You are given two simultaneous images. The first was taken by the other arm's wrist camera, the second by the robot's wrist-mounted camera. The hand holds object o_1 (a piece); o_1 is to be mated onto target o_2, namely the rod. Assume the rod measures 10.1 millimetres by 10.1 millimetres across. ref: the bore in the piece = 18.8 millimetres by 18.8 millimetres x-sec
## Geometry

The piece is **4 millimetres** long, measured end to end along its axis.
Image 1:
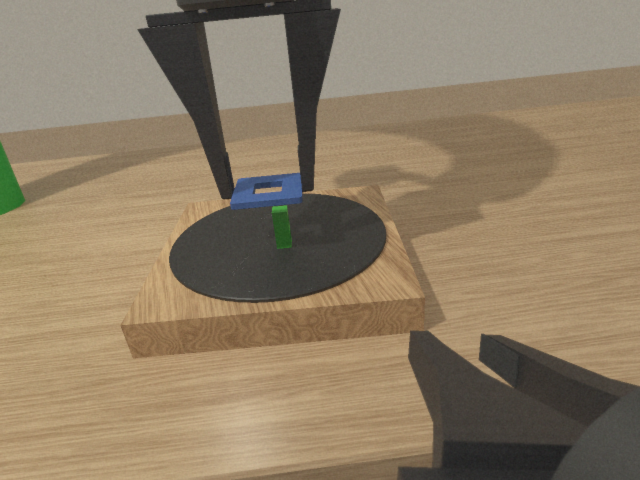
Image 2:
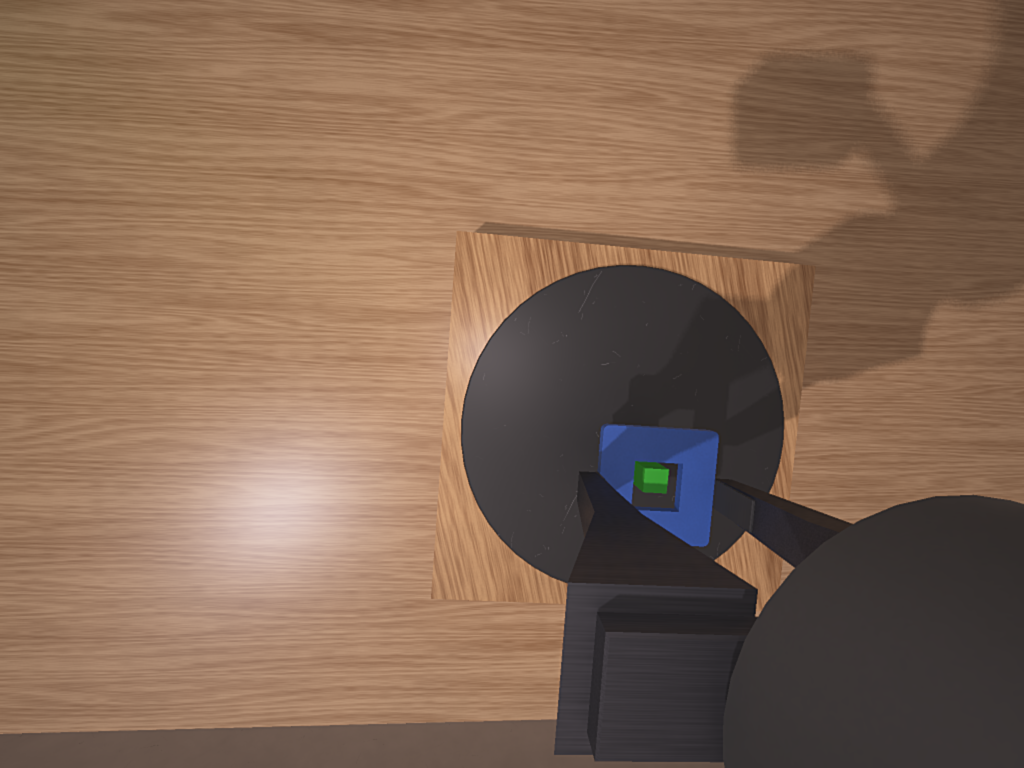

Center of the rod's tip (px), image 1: [279, 209]
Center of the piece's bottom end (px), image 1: [268, 193]
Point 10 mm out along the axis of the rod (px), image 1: [277, 195]
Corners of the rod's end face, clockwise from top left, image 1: [272, 206], [287, 205], [286, 211], [271, 212]
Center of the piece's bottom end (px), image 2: [652, 483]
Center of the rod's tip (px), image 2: [655, 480]
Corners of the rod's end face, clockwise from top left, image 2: [645, 468], [668, 469], [666, 493], [643, 492]
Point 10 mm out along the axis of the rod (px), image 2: [665, 487]
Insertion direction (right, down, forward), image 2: [-0.07, -0.06, 1.00]
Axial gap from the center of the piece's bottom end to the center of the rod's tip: 11.5 mm
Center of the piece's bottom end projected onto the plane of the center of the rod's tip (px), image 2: [642, 475]
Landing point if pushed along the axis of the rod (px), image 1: [271, 208]
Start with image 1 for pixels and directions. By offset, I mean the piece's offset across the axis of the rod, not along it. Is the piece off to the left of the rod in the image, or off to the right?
It's off to the left.
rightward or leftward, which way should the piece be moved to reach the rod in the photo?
rightward
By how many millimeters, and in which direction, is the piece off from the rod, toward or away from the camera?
2.5 mm away from the camera
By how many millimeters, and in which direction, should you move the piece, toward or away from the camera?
2.5 mm toward the camera
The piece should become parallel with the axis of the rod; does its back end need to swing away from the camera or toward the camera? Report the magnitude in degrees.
0°
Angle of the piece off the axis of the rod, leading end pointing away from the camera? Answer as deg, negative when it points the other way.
0
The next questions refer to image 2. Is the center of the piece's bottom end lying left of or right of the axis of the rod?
Left
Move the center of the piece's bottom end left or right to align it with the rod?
Right
